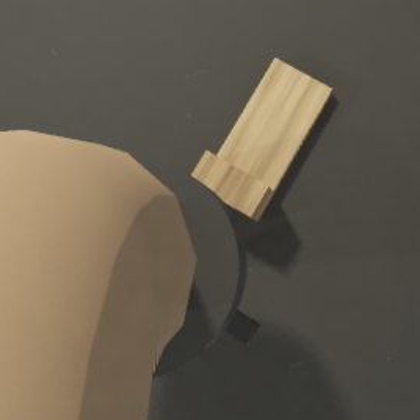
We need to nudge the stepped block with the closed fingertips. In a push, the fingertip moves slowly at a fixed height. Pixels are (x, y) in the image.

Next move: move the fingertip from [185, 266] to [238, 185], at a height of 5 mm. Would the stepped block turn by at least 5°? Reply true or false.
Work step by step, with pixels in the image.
In the image, it goes mostly up.
The center of mass is at [252, 157].
The push's line passes through the center of mass.
Pushing up, through the center of mass, slides it with almost no turn.
Answer: false
